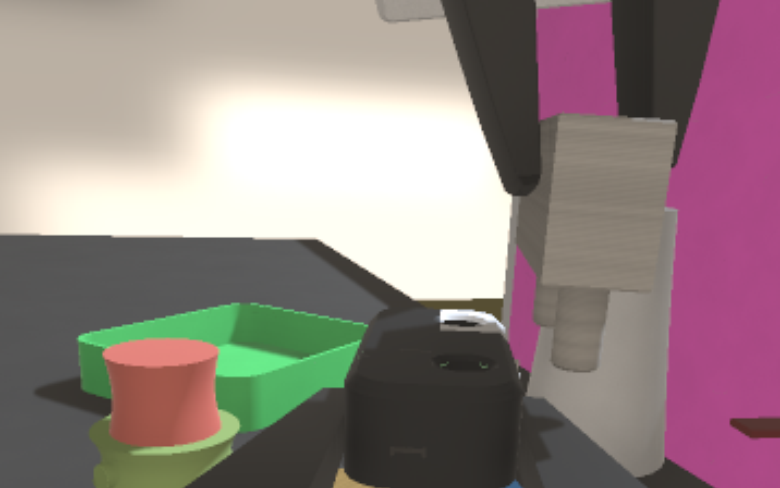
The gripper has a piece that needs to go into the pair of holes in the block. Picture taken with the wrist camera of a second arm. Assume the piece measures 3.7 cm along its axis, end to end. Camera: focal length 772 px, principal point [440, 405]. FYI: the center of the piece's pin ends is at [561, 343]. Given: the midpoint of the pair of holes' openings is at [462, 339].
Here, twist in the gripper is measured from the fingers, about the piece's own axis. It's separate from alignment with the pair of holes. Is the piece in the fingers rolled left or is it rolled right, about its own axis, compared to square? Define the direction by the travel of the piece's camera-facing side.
left
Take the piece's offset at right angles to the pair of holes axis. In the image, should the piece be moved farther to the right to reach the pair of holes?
No
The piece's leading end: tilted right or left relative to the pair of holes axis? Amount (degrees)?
left, 1.0°
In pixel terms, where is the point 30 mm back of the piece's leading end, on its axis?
[582, 168]
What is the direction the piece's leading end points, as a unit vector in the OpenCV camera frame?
[-0.06, 0.95, 0.31]
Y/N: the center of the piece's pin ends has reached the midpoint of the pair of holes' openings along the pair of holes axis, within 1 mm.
yes
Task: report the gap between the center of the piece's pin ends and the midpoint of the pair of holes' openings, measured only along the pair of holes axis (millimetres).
0.3 mm
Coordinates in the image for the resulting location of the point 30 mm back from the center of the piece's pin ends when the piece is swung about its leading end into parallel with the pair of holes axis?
[579, 168]
